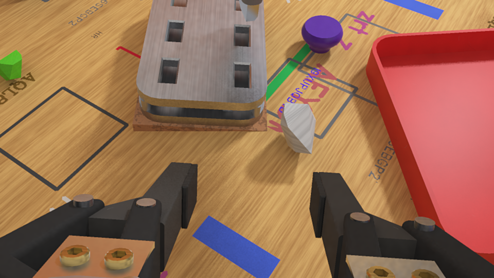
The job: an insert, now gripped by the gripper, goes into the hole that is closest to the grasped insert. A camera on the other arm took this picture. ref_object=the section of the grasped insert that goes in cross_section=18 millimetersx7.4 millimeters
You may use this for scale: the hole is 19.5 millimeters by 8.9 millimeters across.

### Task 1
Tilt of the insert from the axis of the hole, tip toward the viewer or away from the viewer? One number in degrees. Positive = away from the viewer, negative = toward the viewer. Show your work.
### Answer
Tip at x=247, y=14
10 mm back along its center line: x=248, y=1
If it were straight, that would be at x=248, y=1
The difference has a component of 0.0 px away from the viewer
At about 0.98 px/mm, that's 0.0 / 0.98 = 0.0 mm
Its rear end leans asin(0.0 / 10) = 0° that way
Answer: 0
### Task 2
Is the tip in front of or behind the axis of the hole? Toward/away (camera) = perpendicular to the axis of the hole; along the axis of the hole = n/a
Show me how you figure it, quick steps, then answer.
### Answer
Tip at x=247, y=14, hole at x=242, y=35
Gap along the axis ≈ 10.7 mm
Pushed straight in, it lands at x=246, y=28
Its miss has a component of 7.2 px away from the viewer
Scale that way ≈ 0.99 px/mm
Offset = 7.2 / 0.99 = 7.3 mm
Answer: behind
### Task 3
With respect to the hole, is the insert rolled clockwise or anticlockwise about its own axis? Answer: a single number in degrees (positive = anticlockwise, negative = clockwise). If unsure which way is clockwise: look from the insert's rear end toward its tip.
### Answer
15
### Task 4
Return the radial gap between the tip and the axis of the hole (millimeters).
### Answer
7.5 mm
